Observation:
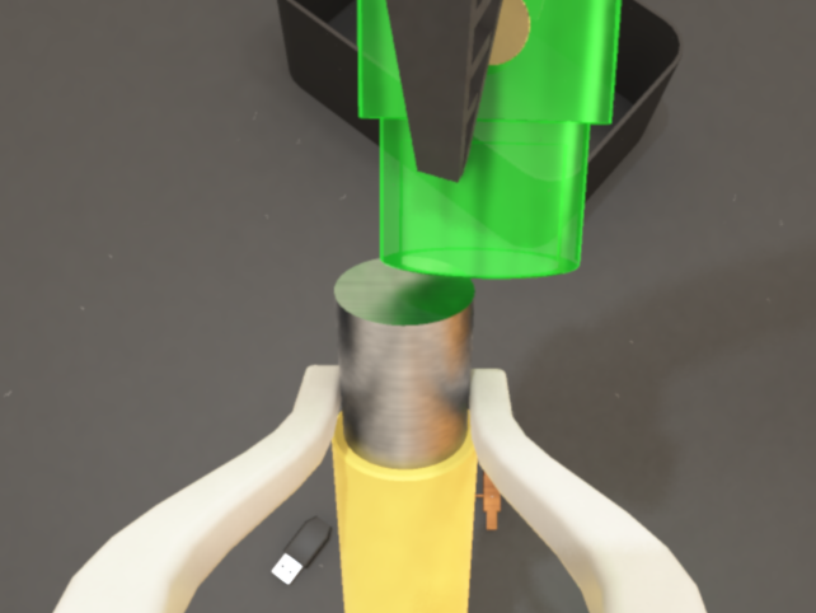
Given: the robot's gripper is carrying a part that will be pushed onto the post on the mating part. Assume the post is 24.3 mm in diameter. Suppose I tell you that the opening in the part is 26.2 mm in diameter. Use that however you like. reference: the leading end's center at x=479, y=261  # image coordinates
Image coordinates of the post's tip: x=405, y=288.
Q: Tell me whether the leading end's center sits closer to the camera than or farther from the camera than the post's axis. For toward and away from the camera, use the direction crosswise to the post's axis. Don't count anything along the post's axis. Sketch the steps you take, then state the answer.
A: Leading end at x=479, y=261, post at x=405, y=288
Gap along the axis ≈ 7.6 mm
Pushed straight on, it lands at x=477, y=301
Its miss has a component of 11.2 px closer to the camera
Scale that way ≈ 2.93 px/mm
Offset = 11.2 / 2.93 = 3.8 mm
Answer: closer

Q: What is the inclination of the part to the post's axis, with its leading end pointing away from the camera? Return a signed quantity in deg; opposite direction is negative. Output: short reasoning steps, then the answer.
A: If it were straight, the part would be seen about 63° from end-on
It's seen about 81° from end-on
Its rear end leans 81 - 63 = 18° farther from the camera, so its leading end points closer to the camera
Answer: -18

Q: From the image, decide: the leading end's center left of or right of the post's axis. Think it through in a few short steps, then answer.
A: Leading end at x=479, y=261, post at x=405, y=288
Gap along the axis ≈ 7.6 mm
Pushed straight on, it lands at x=477, y=301
Its miss has a component of 72.3 px right
Scale that way ≈ 5.85 px/mm
Offset = 72.3 / 5.85 = 12.4 mm
Answer: right
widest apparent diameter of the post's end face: 140 px
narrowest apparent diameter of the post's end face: 69 px
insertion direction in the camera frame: [-0.03, 0.81, 0.59]
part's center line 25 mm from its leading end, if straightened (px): x=488, y=106
